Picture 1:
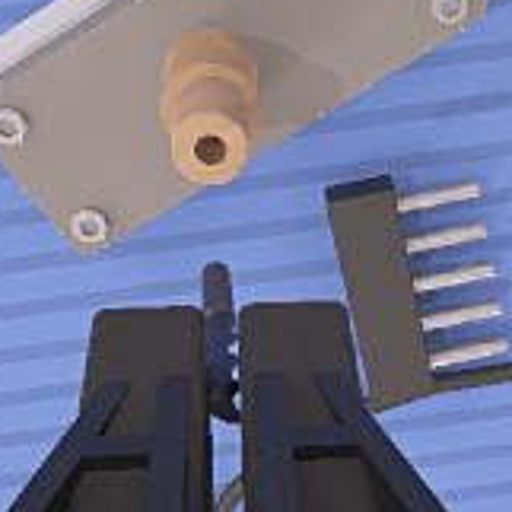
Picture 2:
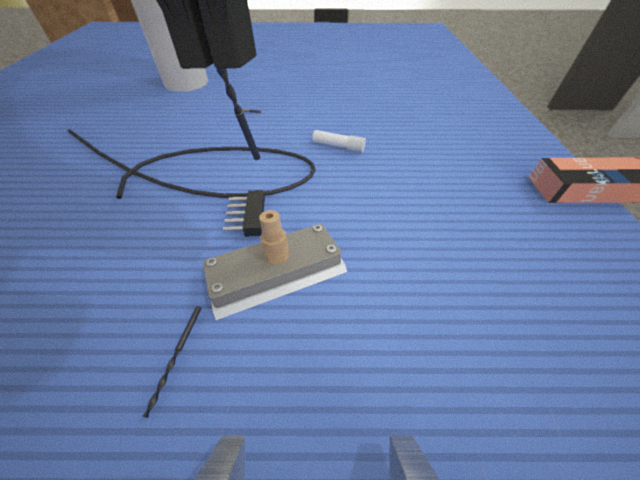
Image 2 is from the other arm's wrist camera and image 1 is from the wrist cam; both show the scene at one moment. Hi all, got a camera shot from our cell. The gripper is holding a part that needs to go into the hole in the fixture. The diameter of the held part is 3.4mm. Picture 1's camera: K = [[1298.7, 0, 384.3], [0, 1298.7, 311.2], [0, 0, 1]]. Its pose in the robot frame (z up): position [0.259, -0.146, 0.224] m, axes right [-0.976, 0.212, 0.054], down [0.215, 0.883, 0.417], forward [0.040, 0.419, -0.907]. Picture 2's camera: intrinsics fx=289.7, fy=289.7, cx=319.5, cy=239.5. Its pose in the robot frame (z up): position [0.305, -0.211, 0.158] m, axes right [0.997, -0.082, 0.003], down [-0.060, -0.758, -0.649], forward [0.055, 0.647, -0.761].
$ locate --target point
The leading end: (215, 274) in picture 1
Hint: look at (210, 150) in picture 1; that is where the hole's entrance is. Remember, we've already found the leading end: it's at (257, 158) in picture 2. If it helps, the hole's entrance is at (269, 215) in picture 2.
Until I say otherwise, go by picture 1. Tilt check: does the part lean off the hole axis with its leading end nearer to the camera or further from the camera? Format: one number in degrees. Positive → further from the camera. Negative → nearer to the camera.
+18

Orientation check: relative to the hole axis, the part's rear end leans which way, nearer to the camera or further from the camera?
Nearer

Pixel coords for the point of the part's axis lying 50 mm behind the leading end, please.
(223, 387)

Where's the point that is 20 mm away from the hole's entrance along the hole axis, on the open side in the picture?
(210, 211)

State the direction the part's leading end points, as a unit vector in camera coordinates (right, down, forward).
[-0.14, -0.22, 0.97]

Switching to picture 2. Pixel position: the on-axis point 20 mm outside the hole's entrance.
(262, 185)

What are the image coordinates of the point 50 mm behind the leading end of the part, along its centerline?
(212, 48)

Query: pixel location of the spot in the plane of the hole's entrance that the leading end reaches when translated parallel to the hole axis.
(268, 213)

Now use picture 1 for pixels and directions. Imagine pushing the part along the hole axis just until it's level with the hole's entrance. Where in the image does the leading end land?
(215, 161)
